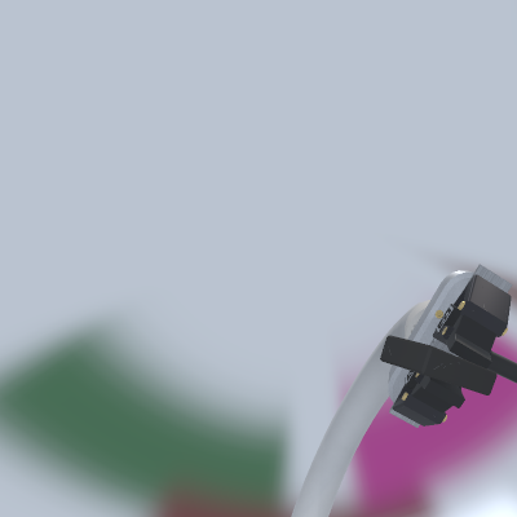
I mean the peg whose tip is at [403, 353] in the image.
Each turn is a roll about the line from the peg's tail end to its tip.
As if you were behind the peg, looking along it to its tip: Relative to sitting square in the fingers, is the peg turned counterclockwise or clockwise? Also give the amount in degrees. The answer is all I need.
17.7° clockwise

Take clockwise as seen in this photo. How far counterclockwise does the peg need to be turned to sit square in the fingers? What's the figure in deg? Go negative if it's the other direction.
-17.7

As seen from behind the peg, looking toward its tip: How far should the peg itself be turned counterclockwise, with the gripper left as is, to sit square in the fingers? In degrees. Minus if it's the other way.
17.7

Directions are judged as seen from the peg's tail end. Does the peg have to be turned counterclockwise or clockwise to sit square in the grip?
counterclockwise
